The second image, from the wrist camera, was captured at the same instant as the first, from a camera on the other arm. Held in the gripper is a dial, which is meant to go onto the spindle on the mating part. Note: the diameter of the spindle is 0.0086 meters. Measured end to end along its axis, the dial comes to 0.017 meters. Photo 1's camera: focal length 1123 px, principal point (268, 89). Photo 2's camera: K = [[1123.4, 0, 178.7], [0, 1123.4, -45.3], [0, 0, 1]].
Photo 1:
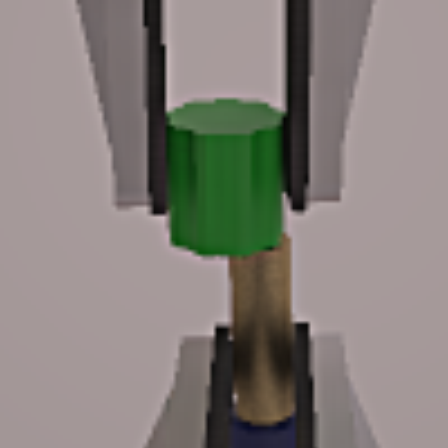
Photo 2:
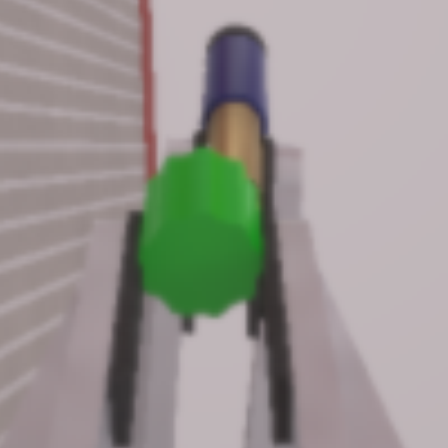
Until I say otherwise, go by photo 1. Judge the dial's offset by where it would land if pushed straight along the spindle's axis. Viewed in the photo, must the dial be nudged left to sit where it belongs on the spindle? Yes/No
No
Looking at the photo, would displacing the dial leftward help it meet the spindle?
No
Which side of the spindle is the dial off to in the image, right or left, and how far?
Left, 5 mm
